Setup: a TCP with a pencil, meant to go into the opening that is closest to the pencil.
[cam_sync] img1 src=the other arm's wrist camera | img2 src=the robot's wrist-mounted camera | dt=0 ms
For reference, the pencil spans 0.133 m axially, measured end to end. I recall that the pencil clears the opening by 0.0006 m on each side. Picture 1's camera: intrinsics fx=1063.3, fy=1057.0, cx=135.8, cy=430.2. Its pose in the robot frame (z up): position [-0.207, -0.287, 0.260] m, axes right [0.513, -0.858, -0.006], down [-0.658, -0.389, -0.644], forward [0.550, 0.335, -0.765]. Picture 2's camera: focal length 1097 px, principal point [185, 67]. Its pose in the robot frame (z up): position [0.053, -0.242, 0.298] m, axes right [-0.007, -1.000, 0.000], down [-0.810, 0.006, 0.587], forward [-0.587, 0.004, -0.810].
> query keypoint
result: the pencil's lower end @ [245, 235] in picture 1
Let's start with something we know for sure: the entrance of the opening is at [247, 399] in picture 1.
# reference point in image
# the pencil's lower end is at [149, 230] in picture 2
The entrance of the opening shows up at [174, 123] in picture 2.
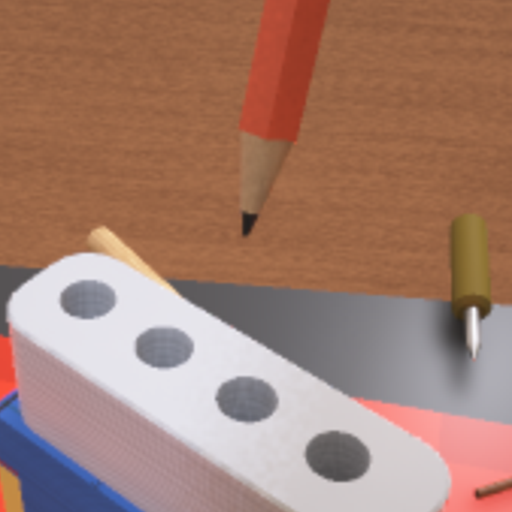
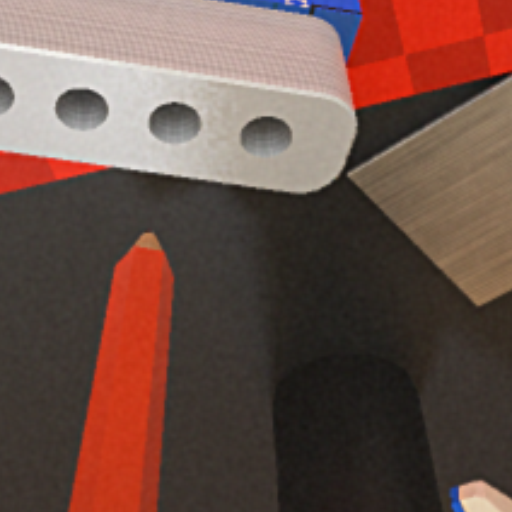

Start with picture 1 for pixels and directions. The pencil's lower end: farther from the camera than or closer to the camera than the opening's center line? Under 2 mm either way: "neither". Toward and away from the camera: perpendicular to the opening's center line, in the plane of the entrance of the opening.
Farther
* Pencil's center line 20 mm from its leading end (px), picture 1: [273, 107]
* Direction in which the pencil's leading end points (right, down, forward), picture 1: [-0.15, 0.84, 0.52]
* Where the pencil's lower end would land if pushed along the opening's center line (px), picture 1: [231, 382]
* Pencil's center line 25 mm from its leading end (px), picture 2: [141, 295]
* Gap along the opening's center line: 33.7 mm
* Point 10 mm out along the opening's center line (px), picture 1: [251, 360]
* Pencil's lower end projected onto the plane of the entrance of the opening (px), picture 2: [154, 115]
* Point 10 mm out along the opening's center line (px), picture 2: [174, 154]
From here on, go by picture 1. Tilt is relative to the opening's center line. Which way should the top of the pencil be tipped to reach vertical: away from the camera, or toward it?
toward
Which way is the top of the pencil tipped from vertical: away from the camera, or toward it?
away
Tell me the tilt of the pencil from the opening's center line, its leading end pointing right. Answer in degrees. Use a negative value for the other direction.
-7
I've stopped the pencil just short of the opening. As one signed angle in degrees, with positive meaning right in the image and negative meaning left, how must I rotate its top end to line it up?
-7°
